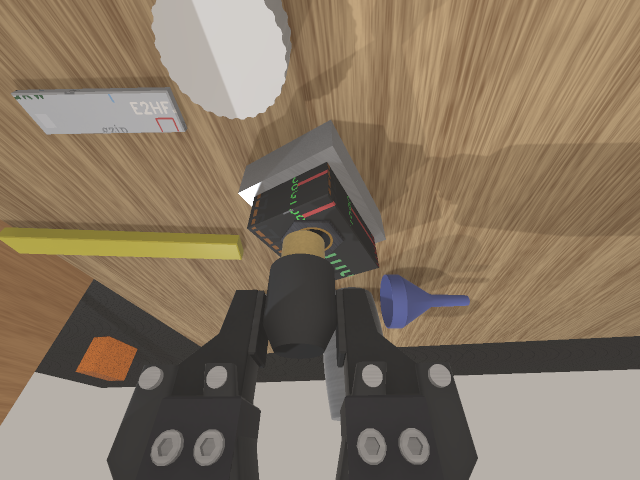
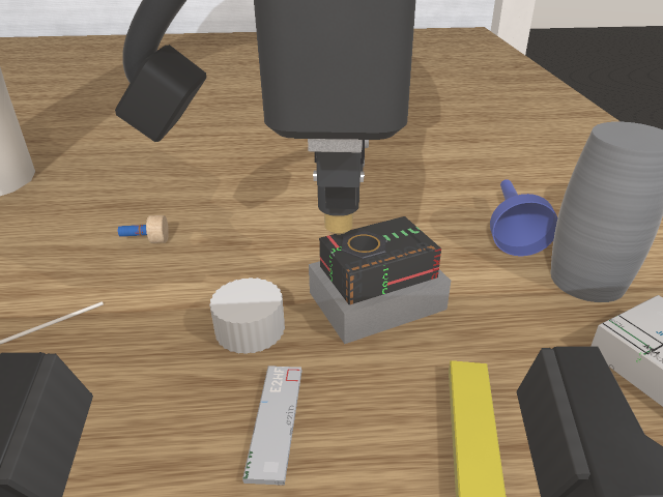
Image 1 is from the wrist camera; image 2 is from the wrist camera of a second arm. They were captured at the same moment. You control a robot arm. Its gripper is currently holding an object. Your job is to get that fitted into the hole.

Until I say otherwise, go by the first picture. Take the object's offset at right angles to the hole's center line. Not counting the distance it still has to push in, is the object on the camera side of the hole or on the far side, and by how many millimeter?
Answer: On the camera side, 13.2 mm.
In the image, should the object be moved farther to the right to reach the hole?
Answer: Yes
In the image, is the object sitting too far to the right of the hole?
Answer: No
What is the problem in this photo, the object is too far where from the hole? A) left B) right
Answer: A
